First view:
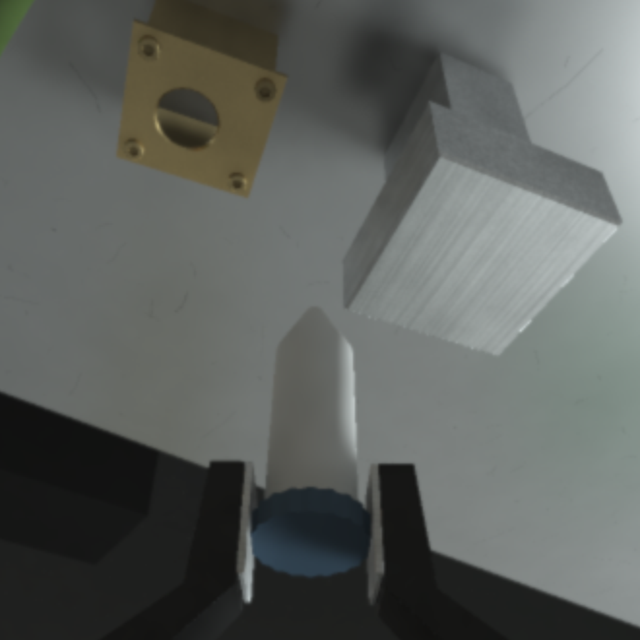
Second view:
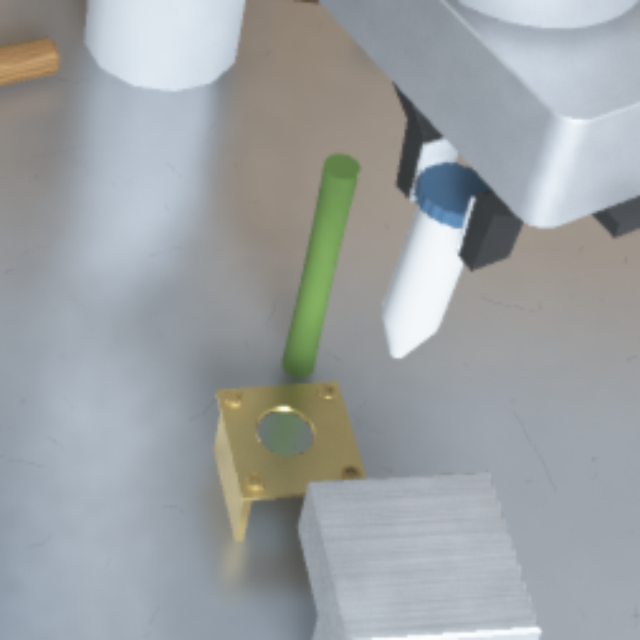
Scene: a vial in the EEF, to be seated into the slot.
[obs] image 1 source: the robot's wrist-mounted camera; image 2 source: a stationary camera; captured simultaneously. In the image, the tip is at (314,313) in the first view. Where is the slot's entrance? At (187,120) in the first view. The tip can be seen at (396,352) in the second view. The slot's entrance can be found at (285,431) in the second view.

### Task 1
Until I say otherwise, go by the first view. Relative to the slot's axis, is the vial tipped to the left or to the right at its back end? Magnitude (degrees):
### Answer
1° left
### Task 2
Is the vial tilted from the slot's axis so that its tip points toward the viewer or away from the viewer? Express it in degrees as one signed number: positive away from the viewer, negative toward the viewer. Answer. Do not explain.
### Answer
+5
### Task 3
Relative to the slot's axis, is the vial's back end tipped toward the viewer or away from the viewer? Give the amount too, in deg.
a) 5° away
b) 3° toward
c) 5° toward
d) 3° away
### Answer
c
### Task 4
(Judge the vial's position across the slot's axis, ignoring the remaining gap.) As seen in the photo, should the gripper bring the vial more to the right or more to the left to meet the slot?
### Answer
It should bring it more to the left.
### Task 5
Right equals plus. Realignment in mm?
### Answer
-42.2 mm
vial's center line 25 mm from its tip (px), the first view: (313,383)
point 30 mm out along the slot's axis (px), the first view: (175,174)
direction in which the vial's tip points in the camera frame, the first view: [0.04, -0.76, 0.65]
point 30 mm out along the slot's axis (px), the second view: (297,375)
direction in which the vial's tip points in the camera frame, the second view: [-0.17, 0.74, 0.64]
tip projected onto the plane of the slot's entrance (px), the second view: (349,523)
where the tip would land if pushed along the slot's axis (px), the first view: (317,124)
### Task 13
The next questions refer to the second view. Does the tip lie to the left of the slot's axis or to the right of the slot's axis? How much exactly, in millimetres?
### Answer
28.8 mm right
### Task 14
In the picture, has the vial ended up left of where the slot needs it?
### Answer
No
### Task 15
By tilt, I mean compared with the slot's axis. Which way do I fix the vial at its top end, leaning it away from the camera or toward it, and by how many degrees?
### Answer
Toward the camera, 4°
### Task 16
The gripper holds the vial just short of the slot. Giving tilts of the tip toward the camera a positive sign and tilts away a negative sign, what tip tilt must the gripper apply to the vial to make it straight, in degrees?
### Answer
-4°
